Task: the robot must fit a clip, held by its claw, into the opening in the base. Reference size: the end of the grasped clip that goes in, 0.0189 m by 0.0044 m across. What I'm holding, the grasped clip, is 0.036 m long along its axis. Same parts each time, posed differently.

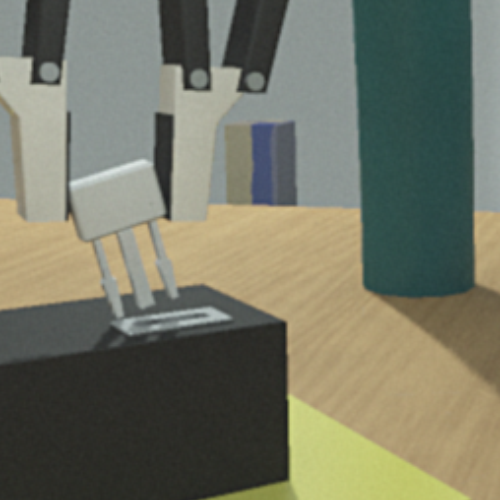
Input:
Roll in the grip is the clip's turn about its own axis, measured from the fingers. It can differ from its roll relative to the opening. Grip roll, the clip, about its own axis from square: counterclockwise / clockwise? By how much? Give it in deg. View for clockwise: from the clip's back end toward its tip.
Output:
0 degrees
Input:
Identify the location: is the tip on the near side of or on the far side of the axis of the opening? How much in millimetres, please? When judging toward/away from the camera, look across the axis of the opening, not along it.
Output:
Far side, 4.5 mm
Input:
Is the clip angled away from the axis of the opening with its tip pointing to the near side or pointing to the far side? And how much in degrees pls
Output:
Far side, 5 degrees
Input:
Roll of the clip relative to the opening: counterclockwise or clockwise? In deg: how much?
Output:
Clockwise, 5 degrees

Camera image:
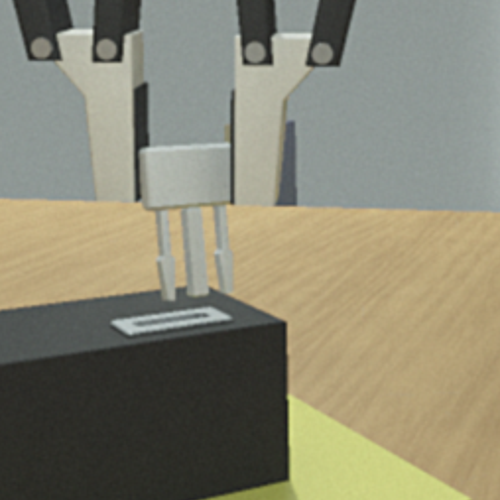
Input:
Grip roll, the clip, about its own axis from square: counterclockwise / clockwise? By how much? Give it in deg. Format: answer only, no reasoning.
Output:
Counterclockwise, 31 degrees
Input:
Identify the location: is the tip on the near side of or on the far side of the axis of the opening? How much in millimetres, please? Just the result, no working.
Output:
Near side, 15.4 mm
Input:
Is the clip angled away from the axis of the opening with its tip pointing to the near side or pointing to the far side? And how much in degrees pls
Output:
Near side, 8 degrees
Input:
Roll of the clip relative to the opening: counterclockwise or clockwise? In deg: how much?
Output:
0 degrees

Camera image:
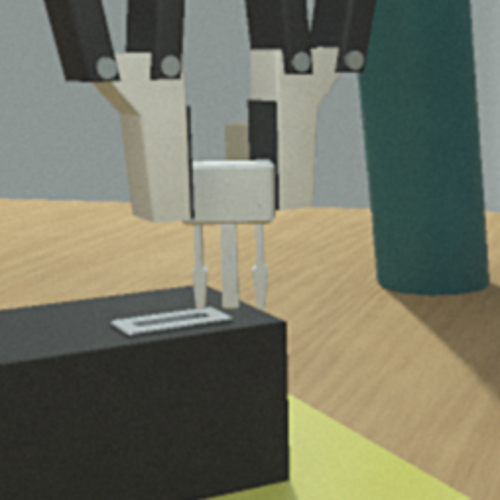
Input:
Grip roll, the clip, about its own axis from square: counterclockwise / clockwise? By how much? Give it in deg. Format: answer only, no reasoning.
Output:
Clockwise, 30 degrees
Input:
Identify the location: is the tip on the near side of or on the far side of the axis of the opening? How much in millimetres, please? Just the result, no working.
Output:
Near side, 8.0 mm
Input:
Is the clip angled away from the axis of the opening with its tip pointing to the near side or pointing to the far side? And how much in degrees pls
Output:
0 degrees
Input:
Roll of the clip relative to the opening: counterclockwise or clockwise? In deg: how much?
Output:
Clockwise, 30 degrees

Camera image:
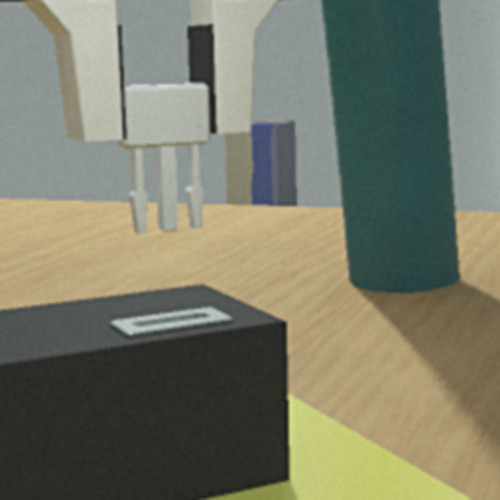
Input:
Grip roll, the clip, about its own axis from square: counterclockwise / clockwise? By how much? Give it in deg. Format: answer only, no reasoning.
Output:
0 degrees
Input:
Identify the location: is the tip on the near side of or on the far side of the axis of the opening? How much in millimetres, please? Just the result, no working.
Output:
Far side, 0.1 mm
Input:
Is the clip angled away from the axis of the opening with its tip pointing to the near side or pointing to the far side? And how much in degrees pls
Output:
0 degrees
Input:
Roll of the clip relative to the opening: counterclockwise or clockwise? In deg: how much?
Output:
0 degrees

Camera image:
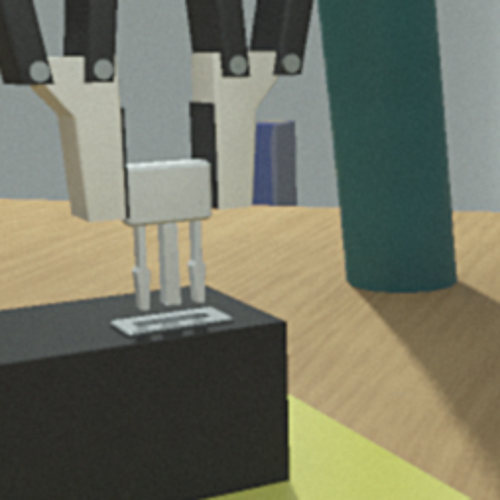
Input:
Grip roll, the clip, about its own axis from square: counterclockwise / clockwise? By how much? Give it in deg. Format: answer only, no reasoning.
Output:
0 degrees
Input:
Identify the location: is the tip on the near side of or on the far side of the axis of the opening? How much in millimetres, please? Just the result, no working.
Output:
0.0 mm
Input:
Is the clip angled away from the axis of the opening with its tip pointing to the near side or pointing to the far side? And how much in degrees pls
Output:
0 degrees
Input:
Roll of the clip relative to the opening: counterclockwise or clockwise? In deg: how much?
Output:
0 degrees
